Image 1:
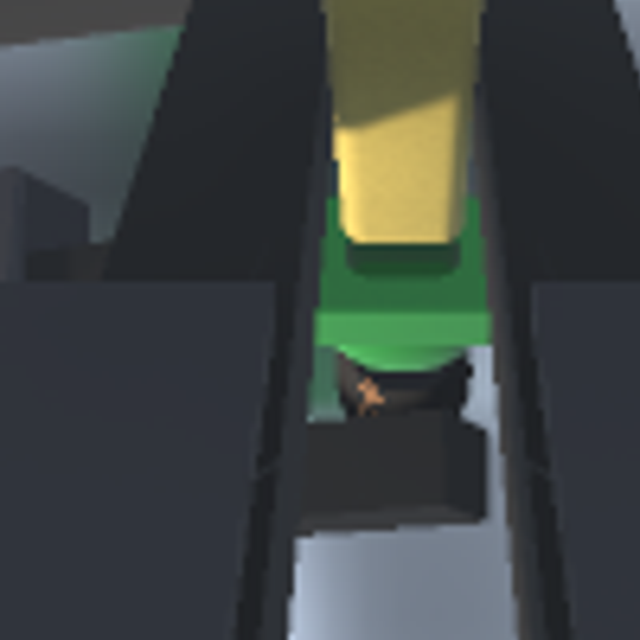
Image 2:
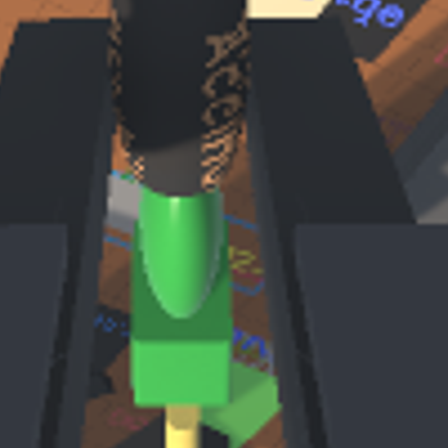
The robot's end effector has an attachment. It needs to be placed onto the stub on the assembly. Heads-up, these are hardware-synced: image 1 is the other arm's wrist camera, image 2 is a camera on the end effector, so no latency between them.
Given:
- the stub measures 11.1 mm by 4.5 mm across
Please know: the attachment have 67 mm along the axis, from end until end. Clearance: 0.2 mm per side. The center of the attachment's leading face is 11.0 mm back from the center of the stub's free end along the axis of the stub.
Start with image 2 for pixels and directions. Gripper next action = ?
It's lined up and straight, so guide it straight on.
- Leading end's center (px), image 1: [403, 253]
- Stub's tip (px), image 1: [403, 219]
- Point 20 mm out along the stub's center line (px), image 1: [403, 278]
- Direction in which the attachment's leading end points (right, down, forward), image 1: [0.00, -0.41, -0.91]
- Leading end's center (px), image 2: [181, 343]
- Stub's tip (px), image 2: [182, 393]
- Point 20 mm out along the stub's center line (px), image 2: [181, 300]
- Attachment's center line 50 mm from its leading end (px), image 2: [179, 59]
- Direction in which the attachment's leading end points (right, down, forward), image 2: [0.02, 0.76, 0.65]
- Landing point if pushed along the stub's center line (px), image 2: [182, 393]
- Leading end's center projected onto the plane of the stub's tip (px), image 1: [403, 219]
